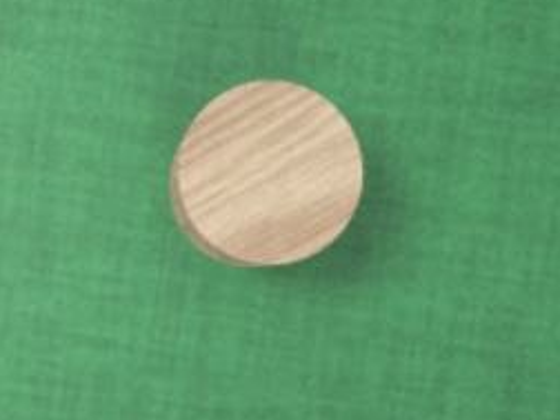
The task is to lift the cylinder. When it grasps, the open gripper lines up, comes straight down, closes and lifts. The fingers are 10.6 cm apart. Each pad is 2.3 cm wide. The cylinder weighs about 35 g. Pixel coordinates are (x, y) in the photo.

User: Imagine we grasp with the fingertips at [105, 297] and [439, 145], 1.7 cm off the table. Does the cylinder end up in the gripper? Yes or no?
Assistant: Yes
